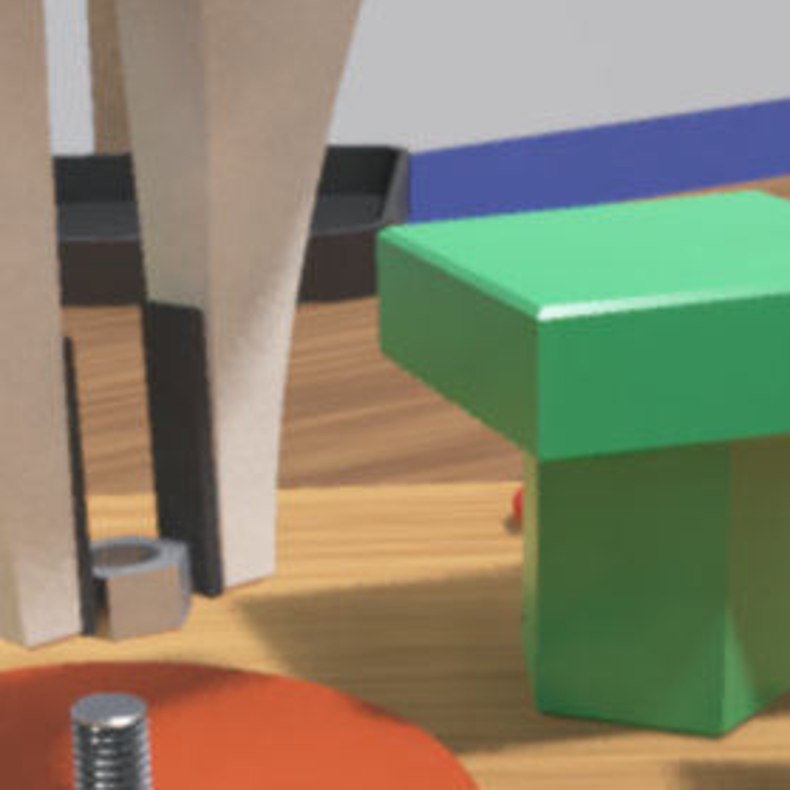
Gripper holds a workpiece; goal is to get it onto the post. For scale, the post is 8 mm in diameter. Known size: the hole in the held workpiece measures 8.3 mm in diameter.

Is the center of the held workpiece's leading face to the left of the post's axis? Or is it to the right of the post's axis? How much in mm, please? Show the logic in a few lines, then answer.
Bottom at (125,619), post at (108,707)
Gap along the axis ≈ 9.0 mm
Pushed straight on, it lands at (129,701)
Its miss has a component of 21.0 px to the right
Scale that way ≈ 9.8 px/mm
Offset = 21.0 / 9.8 = 2.1 mm
Answer: Right, 2.1 mm
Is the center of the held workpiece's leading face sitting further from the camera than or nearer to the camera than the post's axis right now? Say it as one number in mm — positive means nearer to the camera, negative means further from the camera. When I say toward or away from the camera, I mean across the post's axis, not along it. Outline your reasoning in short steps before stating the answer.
Bottom at (125,619), post at (108,707)
Gap along the axis ≈ 9.0 mm
Pushed straight on, it lands at (129,701)
Its miss has a component of 5.2 px further from the camera
Scale that way ≈ 3.89 px/mm
Offset = 5.2 / 3.89 = 1.3 mm
Answer: -1.3
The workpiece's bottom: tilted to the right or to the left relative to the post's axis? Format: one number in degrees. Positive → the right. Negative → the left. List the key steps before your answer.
Bottom at (125,619)
10 mm back along its center line: (117,524)
If it were straight, that would be at (120,526)
The difference has a component of 2.7 px to the left
At about 10.0 px/mm, that's 2.7 / 10.0 = 0.3 mm
Its rear end leans asin(0.3 / 10) = 2° that way, so its bottom points to the right
Answer: 2
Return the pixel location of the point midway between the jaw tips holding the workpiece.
(130,609)
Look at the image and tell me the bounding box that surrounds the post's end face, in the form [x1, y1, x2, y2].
[71, 692, 146, 722]
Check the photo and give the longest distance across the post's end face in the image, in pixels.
75 px
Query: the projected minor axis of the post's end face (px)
30 px
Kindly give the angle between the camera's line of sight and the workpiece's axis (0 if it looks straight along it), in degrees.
72°
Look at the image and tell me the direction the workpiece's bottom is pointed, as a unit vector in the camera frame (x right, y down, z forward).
[0.10, 0.97, 0.22]
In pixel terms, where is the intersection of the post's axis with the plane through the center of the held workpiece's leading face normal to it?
(104,625)
